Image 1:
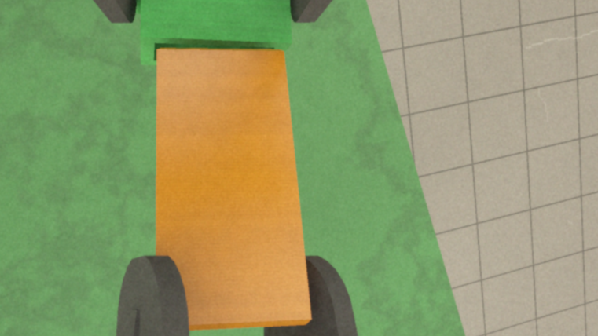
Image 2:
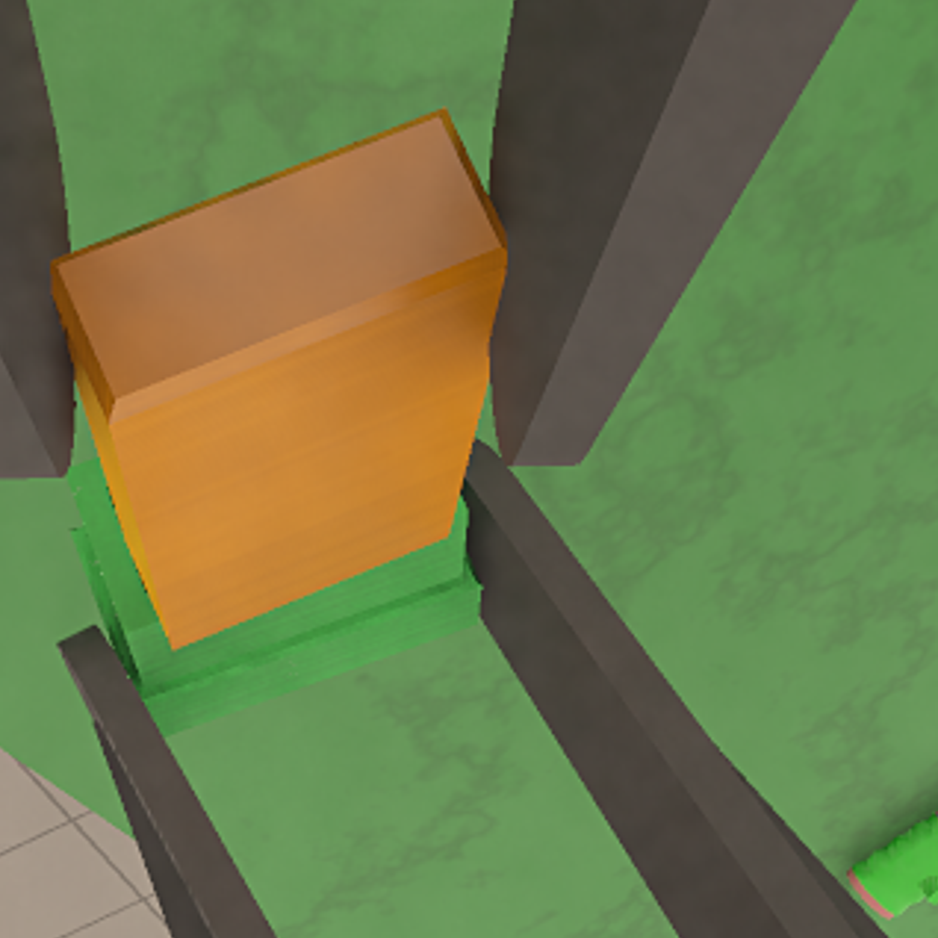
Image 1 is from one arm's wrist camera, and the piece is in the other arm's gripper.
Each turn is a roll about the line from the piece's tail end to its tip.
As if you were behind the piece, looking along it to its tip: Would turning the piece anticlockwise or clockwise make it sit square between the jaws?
clockwise
